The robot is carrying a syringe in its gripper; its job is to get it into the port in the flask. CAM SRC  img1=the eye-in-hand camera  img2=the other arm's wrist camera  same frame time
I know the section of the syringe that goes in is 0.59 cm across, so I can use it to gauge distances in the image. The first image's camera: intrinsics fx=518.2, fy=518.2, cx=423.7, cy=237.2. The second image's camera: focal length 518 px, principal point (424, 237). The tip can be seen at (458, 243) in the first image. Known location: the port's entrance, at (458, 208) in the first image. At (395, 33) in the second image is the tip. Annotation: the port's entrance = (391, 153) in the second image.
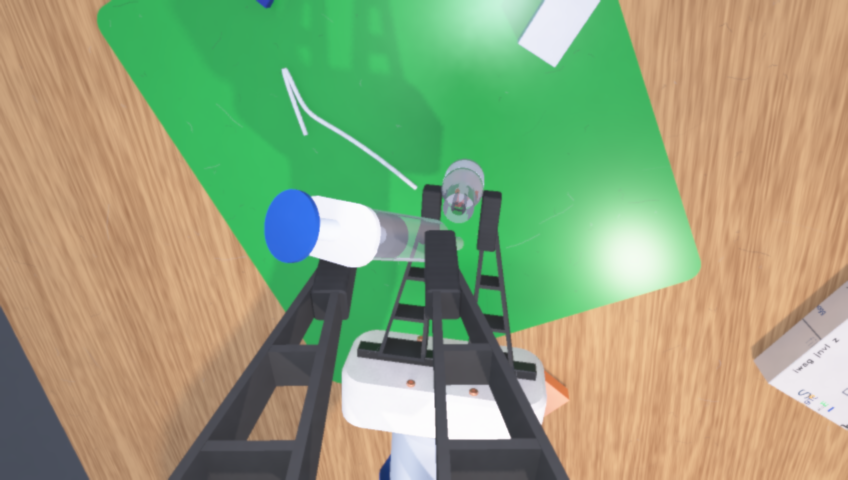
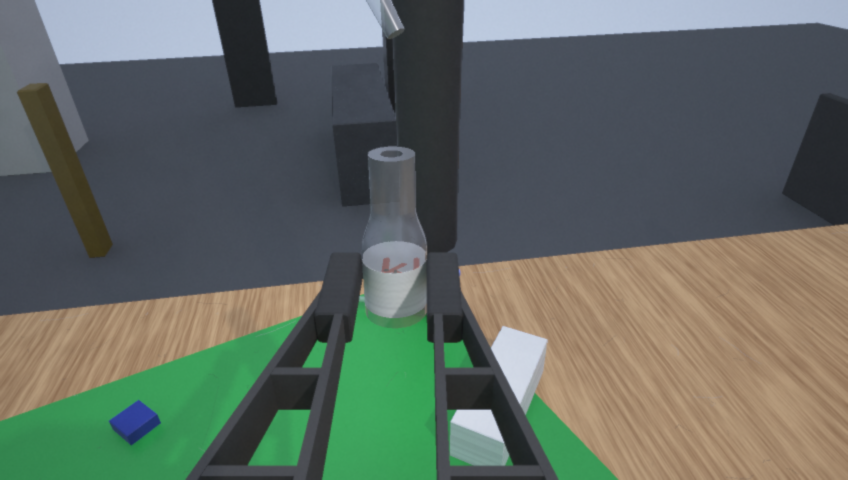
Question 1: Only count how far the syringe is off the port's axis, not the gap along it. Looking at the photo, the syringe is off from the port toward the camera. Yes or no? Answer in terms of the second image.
Yes

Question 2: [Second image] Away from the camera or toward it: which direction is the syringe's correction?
Away from the camera.

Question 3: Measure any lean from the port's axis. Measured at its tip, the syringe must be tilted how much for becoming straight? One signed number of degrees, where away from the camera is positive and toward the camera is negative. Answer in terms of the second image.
+23°

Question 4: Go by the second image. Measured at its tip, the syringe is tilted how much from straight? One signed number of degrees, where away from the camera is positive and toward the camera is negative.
-23°

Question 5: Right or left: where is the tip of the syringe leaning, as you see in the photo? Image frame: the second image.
right

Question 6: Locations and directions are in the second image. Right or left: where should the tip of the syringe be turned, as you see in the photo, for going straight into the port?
left
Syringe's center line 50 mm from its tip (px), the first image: (372, 234)
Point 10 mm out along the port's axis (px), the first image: (456, 215)
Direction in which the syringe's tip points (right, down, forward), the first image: [0.55, 0.06, 0.84]
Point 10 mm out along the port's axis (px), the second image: (390, 118)
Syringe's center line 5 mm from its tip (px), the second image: (386, 15)
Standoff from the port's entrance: 31.6 mm
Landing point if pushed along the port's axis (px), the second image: (398, 157)
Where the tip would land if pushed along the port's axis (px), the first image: (462, 216)

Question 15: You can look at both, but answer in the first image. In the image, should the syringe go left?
Yes

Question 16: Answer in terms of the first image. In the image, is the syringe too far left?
No
